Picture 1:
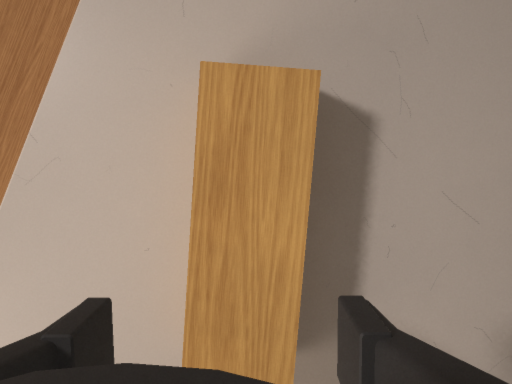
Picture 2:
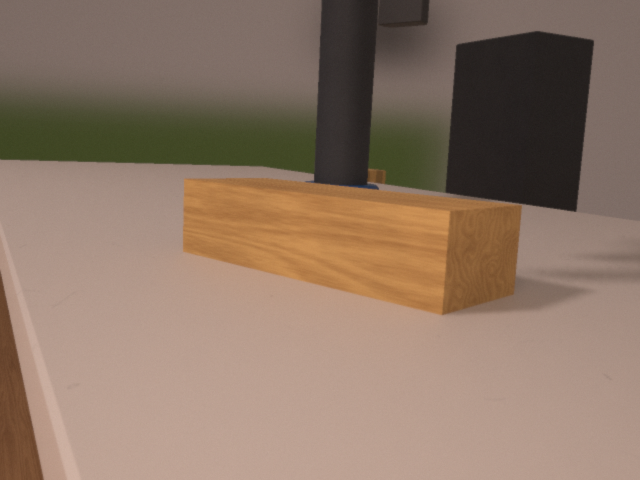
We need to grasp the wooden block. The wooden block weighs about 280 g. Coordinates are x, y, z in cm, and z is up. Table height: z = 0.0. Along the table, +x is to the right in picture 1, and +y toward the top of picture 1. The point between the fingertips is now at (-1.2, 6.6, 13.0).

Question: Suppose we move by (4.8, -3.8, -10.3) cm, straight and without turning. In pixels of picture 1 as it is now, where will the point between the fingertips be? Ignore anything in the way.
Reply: (321, 317)

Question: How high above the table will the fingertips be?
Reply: 2.8 cm

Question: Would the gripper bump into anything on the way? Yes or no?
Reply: Yes
